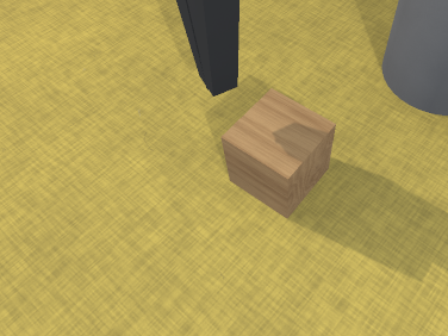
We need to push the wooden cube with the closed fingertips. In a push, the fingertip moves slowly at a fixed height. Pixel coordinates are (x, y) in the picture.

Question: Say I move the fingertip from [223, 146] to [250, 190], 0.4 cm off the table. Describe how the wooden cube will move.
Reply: It slides, and turns counterclockwise by about 50° (seen from above).
